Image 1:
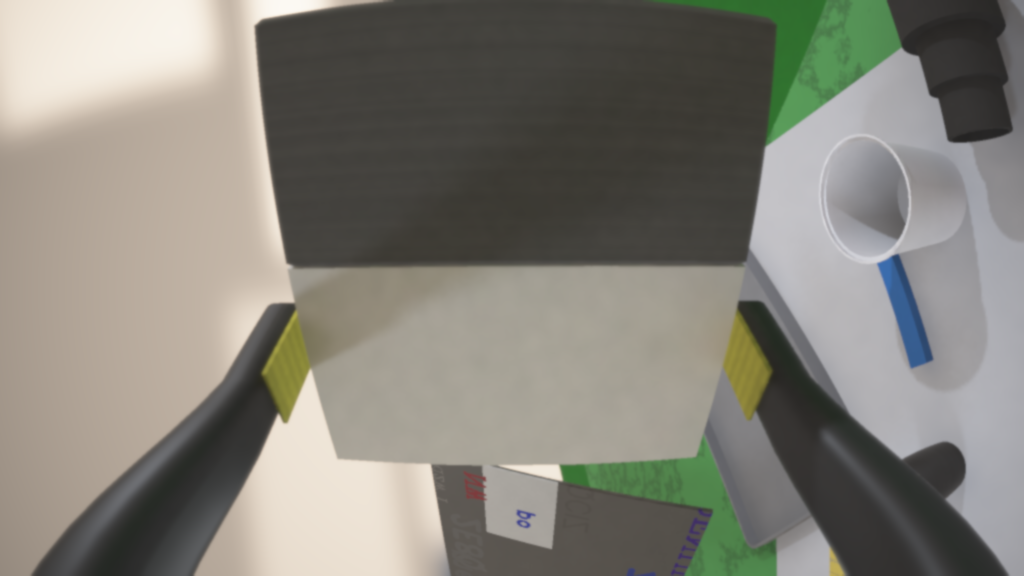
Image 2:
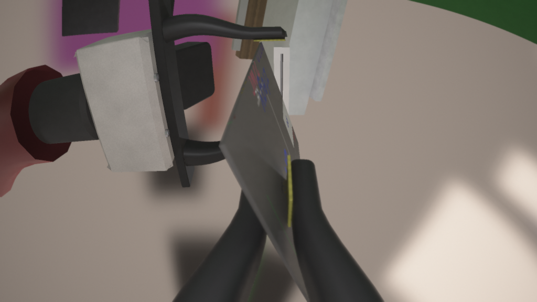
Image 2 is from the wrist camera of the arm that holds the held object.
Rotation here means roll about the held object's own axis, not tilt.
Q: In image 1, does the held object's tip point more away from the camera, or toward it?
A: Toward

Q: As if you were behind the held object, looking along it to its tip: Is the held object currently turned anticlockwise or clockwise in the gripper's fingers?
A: Anticlockwise

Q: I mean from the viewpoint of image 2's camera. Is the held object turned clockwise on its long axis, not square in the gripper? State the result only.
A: No

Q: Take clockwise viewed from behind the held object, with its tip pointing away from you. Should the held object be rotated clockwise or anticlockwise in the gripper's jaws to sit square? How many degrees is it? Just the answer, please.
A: Clockwise, 19°

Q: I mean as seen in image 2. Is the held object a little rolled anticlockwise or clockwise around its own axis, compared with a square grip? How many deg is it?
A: Anticlockwise, 19°
